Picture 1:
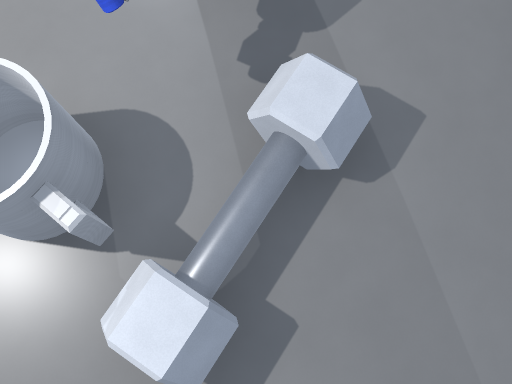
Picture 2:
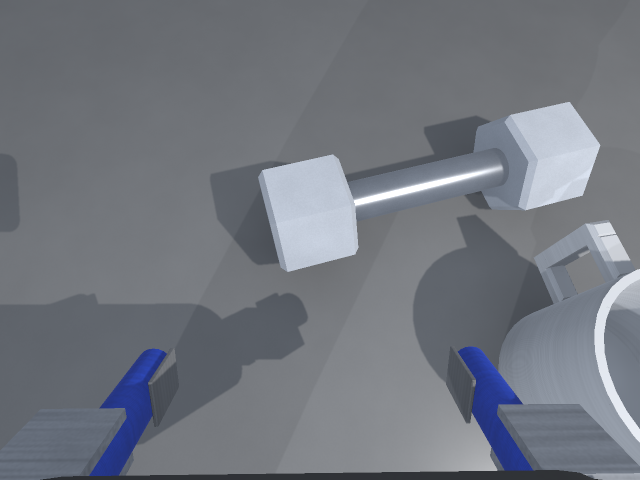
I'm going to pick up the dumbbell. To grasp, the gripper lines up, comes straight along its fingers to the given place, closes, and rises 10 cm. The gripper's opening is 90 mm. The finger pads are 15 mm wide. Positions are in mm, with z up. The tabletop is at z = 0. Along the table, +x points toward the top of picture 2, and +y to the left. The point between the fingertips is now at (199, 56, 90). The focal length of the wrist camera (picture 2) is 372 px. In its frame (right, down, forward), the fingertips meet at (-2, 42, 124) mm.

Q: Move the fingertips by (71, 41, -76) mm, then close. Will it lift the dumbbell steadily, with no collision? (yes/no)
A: no

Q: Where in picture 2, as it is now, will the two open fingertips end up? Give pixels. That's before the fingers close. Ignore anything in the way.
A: (169, 252) and (321, 251)

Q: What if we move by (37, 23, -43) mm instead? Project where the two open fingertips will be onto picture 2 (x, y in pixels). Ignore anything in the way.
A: (170, 292) and (359, 291)
